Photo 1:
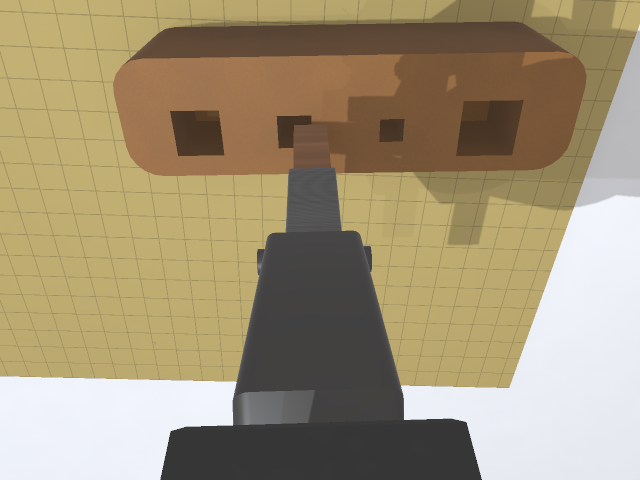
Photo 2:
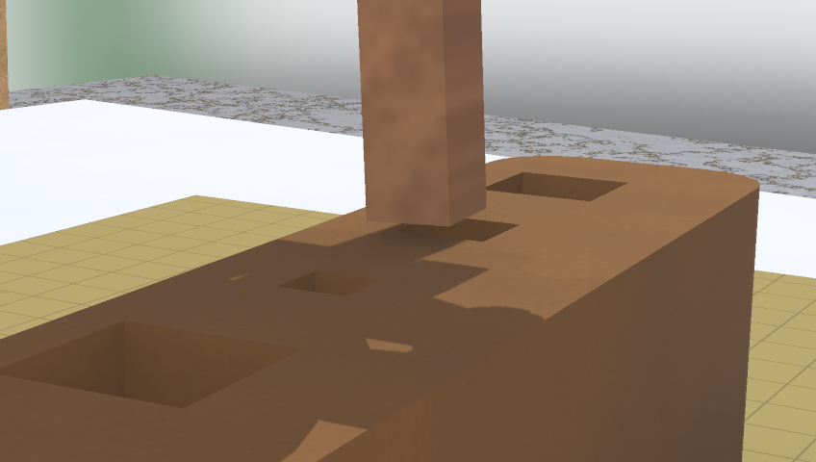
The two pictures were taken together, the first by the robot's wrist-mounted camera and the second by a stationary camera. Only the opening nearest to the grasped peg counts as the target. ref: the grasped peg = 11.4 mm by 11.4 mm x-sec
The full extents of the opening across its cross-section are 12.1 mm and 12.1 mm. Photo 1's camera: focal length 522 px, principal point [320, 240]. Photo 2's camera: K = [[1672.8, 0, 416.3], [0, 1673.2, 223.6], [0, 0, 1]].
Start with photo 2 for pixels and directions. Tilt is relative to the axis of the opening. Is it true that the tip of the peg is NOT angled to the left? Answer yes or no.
yes
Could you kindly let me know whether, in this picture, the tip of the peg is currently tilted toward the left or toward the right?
The tip is tilted toward the right.
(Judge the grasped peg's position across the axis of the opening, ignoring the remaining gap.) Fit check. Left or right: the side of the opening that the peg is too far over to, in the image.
Left
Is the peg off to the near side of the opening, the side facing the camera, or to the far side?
near
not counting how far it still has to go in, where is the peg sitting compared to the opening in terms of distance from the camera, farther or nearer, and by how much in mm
nearer, 4.4 mm
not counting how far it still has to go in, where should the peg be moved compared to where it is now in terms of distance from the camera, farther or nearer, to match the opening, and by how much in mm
farther, 4.4 mm
